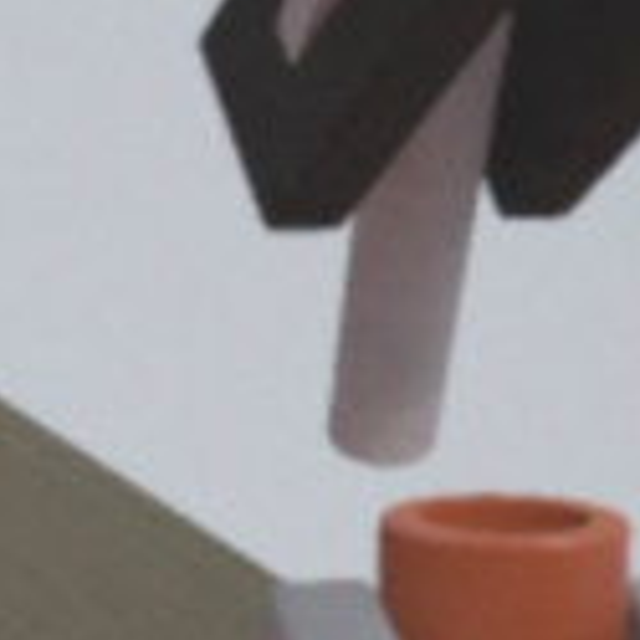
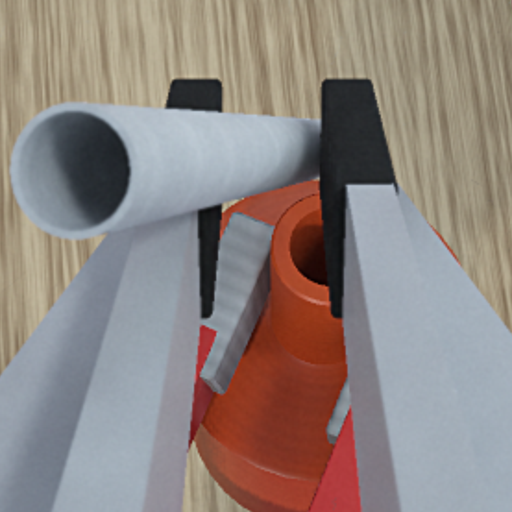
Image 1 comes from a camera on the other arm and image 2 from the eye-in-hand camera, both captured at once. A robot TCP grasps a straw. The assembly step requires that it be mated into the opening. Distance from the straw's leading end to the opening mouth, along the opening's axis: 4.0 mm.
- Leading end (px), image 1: [381, 431]
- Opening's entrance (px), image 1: [503, 515]
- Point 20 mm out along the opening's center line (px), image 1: [520, 228]
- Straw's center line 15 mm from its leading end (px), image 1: [405, 268]
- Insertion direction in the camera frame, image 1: [0.01, 0.96, 0.29]
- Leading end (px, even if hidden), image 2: [322, 148]
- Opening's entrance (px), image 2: [331, 246]
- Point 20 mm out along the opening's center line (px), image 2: [339, 188]
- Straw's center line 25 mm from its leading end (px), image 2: [289, 151]
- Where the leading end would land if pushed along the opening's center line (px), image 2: [321, 160]
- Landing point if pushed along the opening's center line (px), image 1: [379, 484]
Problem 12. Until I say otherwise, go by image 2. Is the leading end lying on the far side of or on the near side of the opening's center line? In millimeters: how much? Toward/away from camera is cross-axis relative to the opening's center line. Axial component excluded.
13.6 mm to the far side
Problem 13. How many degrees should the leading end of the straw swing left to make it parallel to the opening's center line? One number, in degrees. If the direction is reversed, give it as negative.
9
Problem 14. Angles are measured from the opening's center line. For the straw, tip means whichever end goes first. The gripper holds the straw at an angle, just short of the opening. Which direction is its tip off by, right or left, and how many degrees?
Right, 9 degrees
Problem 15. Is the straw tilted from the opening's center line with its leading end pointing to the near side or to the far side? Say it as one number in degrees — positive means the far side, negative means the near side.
29
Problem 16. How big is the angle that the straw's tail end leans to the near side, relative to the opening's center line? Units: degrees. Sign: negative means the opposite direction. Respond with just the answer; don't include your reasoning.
29
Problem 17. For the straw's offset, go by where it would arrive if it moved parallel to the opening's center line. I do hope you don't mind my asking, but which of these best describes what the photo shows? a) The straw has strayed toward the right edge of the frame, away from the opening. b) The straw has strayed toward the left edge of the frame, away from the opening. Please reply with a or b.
b
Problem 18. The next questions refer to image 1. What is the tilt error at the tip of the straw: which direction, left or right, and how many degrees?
Left, 6°
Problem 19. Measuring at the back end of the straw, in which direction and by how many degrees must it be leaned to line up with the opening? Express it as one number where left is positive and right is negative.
+6°
